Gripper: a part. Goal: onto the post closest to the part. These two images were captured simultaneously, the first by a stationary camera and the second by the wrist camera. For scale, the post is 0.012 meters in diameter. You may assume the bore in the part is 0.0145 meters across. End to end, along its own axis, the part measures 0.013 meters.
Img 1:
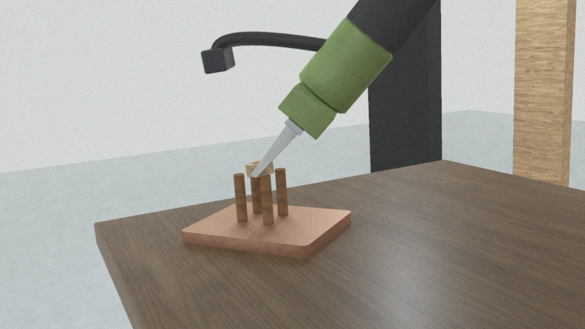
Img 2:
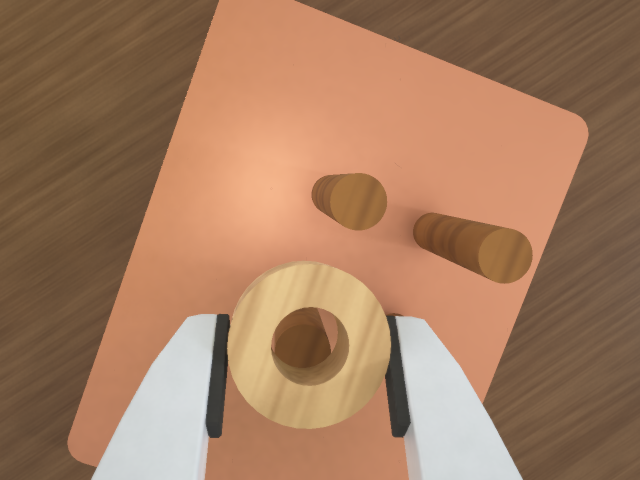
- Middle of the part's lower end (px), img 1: [260, 174]
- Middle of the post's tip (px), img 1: [265, 175]
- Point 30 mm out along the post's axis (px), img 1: [262, 148]
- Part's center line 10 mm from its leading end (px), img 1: [259, 165]
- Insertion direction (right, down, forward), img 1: [0.06, 0.98, 0.21]
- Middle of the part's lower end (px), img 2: [303, 333]
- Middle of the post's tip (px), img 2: [302, 352]
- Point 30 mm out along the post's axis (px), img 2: [313, 412]
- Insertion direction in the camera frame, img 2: [-0.07, -0.10, 0.99]
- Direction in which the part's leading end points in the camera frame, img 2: [-0.11, 0.00, 0.99]
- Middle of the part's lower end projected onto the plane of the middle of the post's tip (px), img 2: [303, 331]
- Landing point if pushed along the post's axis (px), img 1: [260, 175]
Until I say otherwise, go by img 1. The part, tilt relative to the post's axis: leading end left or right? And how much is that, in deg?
5.2° right
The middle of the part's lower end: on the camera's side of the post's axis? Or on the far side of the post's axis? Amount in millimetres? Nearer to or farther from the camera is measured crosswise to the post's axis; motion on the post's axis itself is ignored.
1 mm to the far side
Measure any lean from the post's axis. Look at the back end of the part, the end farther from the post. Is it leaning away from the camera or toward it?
Away
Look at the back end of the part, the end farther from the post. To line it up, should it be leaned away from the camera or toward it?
Toward it
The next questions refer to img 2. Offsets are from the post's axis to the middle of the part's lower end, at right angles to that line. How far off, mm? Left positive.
-1 mm
